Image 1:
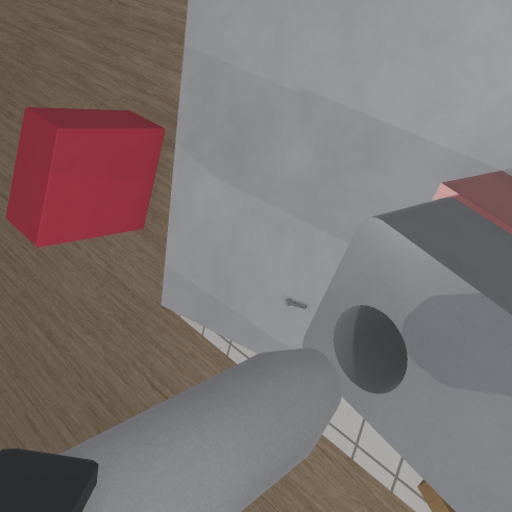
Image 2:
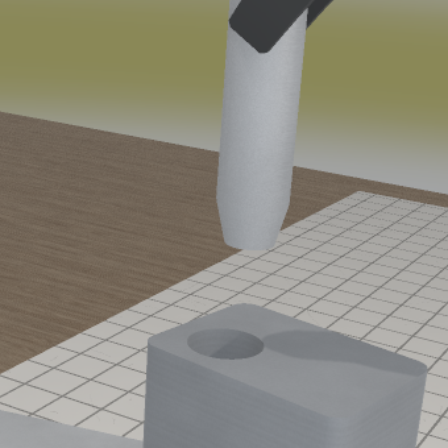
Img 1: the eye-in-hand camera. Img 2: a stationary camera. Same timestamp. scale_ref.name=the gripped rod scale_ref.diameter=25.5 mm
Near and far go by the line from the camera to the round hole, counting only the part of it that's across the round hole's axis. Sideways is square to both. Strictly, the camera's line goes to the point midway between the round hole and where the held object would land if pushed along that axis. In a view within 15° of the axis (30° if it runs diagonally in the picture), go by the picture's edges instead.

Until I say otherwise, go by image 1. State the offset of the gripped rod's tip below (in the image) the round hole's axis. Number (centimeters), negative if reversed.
-0.05
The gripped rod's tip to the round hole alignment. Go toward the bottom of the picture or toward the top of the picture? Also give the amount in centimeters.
0.05 cm down
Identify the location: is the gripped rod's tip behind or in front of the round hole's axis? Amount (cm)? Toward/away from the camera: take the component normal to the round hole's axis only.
0.70 cm in front
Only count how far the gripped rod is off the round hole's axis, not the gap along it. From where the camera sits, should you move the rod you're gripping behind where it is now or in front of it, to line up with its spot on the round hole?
Behind
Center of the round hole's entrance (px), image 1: (368, 348)
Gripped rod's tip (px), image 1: (313, 382)
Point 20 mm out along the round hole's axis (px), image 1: (334, 371)
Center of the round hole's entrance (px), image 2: (225, 343)
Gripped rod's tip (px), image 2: (249, 242)
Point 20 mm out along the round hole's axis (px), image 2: (229, 291)
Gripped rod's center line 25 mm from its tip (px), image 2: (255, 173)
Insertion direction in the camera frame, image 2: [-0.07, 0.93, 0.35]
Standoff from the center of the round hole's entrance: 3.75 cm
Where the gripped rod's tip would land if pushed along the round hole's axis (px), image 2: (241, 340)
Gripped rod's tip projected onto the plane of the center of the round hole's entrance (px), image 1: (382, 337)
